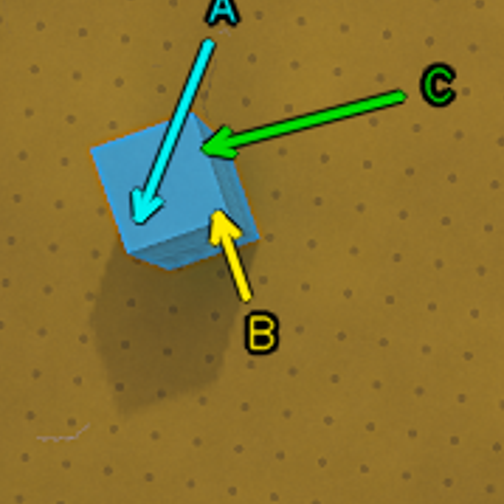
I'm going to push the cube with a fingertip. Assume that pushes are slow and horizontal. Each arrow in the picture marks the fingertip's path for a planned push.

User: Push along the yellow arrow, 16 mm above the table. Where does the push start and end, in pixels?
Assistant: From (246, 297) to (218, 216)

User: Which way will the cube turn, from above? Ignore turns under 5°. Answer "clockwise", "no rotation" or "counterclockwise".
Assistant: counterclockwise
